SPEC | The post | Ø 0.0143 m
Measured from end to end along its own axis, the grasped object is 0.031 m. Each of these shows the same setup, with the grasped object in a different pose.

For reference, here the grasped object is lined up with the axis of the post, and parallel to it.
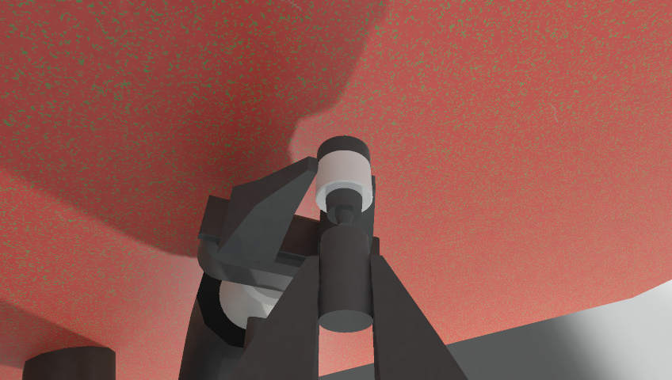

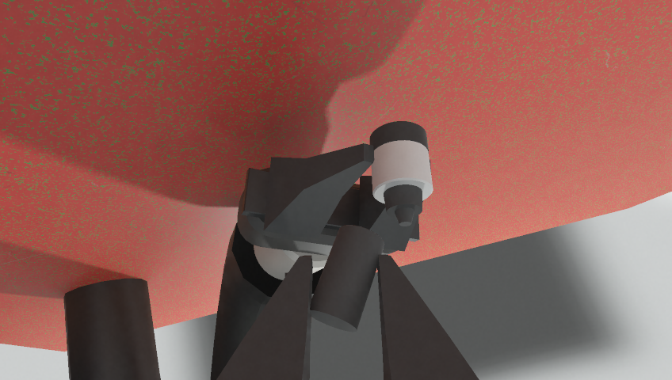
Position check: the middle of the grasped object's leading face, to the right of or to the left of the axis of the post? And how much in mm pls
15.6 mm left
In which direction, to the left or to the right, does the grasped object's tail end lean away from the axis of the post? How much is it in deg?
20° left
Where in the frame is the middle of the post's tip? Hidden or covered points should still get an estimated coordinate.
(405, 224)
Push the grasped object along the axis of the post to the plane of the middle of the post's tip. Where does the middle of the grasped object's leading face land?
(361, 224)

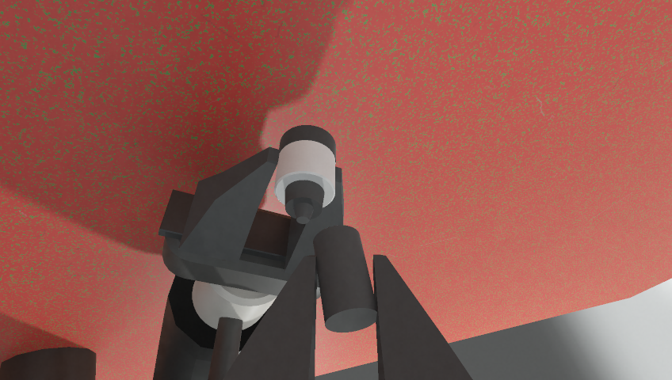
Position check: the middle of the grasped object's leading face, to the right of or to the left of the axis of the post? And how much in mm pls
11.9 mm right
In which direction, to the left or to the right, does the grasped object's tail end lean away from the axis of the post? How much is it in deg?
9° right
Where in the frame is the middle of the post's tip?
(302, 220)
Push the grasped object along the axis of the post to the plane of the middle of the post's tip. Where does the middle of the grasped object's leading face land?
(336, 235)
